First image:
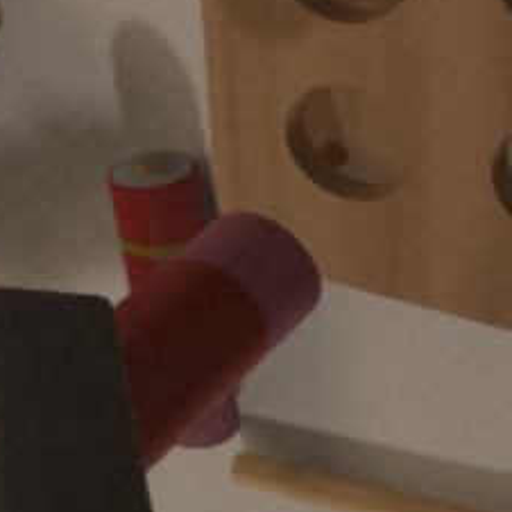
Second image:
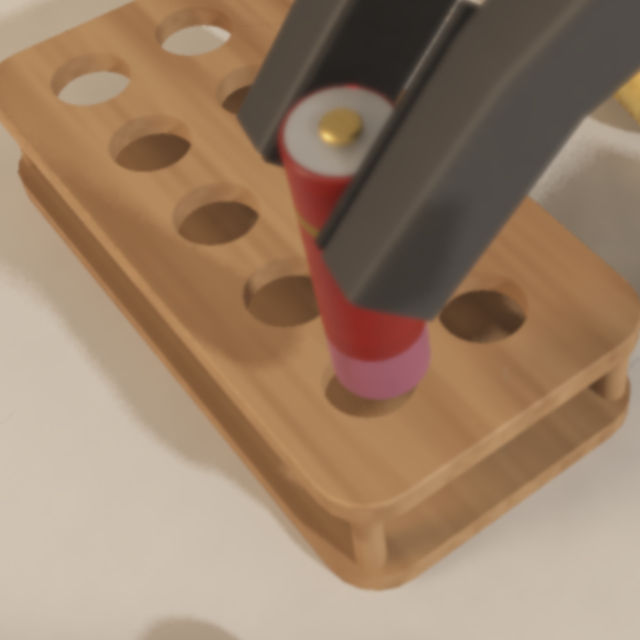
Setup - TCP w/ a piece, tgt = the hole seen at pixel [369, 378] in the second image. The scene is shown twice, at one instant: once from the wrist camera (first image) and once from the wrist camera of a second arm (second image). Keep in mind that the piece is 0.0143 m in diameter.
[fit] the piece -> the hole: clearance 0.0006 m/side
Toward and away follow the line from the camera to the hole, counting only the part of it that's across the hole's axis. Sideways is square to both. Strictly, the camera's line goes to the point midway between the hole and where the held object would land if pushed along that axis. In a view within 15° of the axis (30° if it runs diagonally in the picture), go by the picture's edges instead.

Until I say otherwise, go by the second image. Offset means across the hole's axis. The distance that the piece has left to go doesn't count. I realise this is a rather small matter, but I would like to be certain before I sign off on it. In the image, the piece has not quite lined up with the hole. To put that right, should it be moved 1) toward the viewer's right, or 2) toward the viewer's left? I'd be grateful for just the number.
2
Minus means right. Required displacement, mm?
2.2 mm
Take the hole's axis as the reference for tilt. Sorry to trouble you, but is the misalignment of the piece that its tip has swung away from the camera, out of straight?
Yes
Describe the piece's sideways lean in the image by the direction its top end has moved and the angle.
Left, 2°
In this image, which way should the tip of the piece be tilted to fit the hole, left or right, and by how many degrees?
Left, 2 degrees
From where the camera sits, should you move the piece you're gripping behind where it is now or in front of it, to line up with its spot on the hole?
Behind
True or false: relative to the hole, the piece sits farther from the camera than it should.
False
